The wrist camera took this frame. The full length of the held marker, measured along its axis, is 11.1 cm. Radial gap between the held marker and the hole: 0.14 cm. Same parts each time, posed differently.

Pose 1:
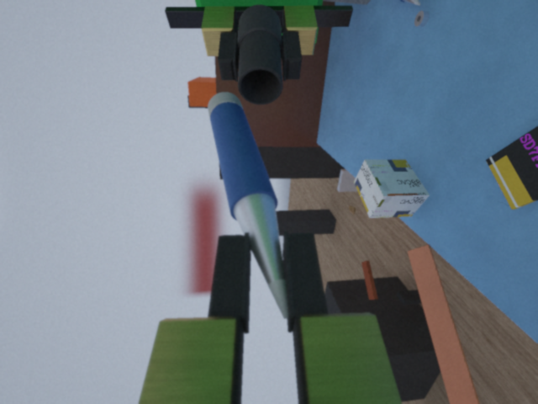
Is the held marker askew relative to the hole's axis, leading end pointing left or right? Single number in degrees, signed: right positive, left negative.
-12.3
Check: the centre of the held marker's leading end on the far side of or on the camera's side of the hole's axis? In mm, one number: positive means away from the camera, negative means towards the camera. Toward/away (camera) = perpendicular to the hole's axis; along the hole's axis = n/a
10.5
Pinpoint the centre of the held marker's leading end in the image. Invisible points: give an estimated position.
(224,107)

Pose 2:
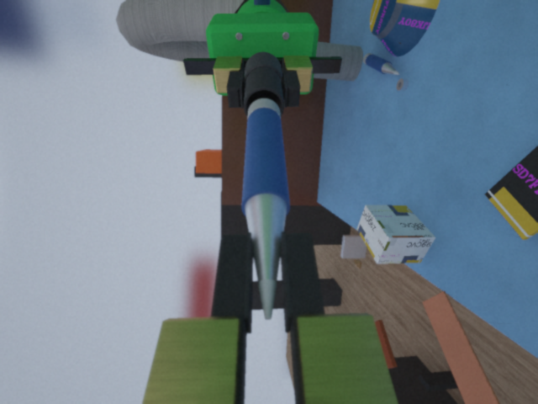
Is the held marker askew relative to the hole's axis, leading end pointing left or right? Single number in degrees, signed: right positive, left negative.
0.0
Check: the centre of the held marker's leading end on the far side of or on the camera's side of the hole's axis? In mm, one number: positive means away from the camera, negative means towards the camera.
0.0
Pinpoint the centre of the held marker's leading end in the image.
(264,113)

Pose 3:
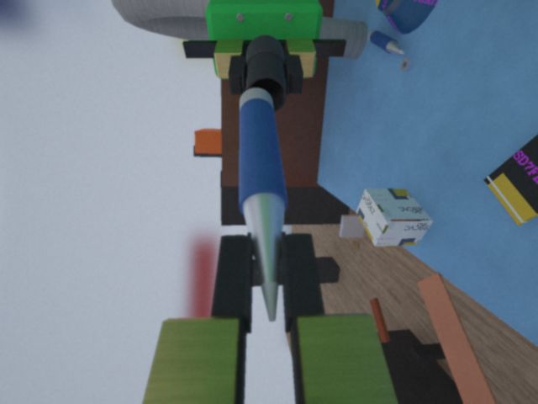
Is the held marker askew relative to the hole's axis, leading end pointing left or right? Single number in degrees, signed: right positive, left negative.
-2.8
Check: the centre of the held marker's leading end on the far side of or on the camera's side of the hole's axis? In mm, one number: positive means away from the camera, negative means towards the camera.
-1.7
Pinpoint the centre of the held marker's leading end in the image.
(256,102)

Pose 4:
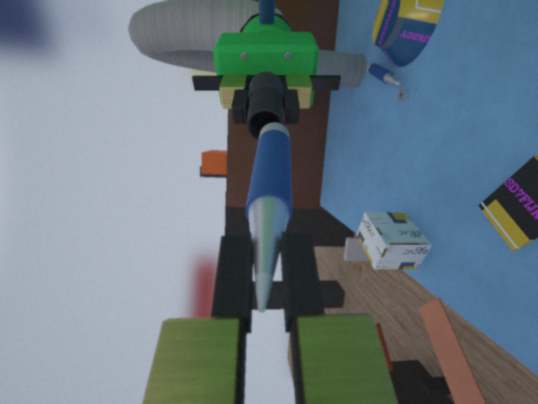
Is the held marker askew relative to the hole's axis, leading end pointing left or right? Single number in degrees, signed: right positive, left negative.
2.6
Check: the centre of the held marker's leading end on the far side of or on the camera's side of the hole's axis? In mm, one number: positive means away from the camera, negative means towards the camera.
0.3
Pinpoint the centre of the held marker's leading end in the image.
(274,136)

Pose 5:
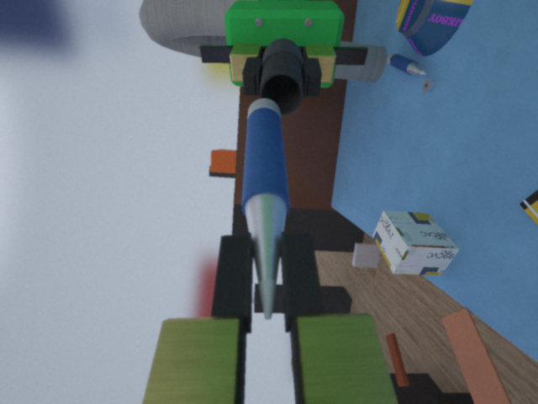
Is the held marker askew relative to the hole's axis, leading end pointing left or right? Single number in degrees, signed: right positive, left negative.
-4.1
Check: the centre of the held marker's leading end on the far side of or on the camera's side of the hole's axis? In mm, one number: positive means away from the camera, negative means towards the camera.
11.0
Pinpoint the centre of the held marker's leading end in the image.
(264,113)

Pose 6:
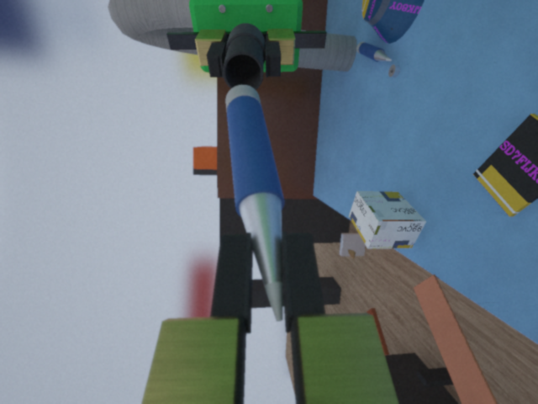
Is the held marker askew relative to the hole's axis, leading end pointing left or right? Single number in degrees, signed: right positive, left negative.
-8.4
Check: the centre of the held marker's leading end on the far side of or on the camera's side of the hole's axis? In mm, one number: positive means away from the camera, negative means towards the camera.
5.5
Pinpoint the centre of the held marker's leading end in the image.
(242,100)

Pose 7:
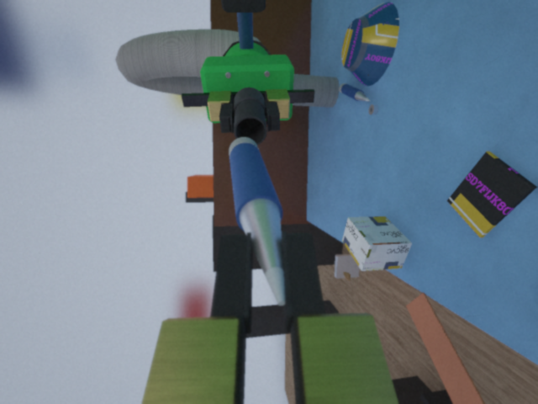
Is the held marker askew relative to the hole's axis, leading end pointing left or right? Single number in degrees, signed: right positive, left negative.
-5.3
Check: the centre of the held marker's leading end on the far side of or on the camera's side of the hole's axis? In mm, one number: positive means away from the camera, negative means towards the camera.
-1.9
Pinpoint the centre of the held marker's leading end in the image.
(243,151)

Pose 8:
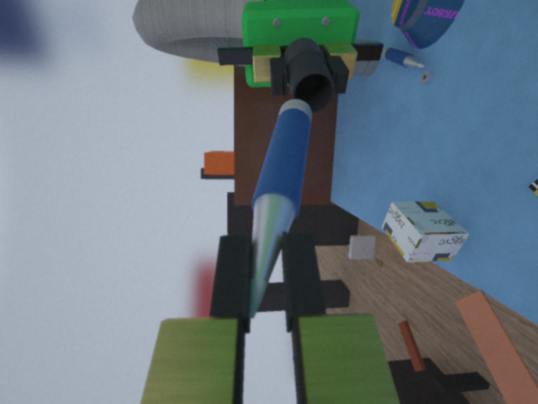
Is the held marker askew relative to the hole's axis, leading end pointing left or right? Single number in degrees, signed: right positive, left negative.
11.2
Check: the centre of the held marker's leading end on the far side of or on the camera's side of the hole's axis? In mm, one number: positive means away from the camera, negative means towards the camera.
6.1
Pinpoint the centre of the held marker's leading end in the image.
(295,114)
